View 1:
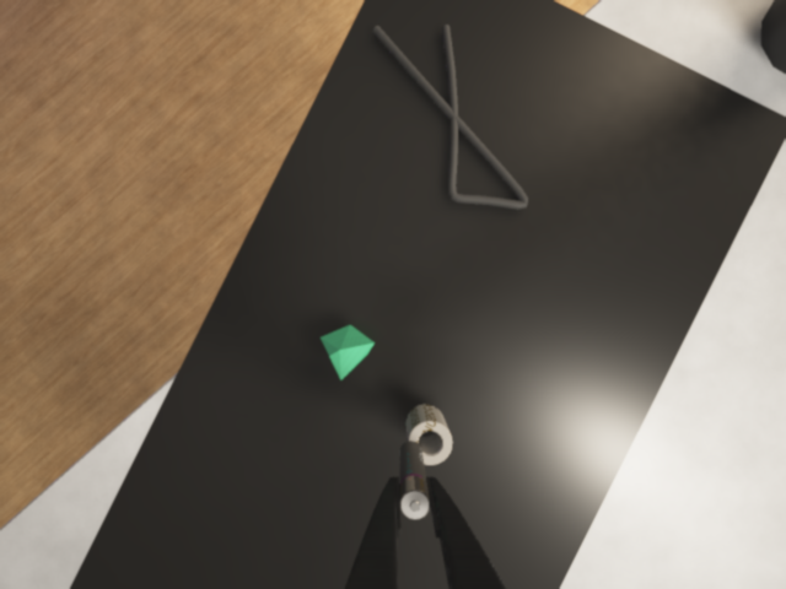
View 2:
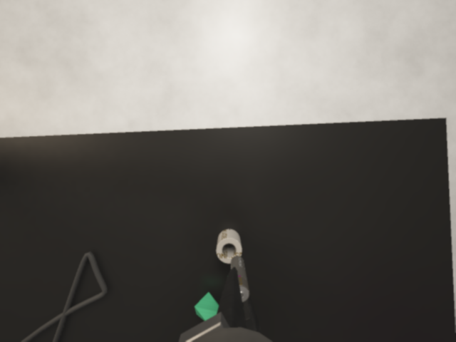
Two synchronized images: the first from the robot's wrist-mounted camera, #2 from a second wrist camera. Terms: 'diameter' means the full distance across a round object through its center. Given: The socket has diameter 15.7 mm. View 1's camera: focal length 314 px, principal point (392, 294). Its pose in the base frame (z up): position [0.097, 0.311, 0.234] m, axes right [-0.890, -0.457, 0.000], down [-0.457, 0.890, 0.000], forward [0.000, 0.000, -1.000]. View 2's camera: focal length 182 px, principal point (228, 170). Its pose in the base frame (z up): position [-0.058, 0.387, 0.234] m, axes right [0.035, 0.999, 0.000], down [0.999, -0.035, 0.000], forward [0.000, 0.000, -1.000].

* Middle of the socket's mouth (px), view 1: (430, 443)
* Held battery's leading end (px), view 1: (410, 451)
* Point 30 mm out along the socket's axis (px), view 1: (436, 469)
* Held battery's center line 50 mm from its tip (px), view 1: (415, 505)
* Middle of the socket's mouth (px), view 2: (229, 250)
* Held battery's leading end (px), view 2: (237, 262)
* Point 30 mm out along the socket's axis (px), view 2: (229, 264)
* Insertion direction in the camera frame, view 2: [0.00, 0.00, 1.00]
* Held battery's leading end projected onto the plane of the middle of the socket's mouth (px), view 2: (236, 259)
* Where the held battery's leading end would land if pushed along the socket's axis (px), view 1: (410, 447)
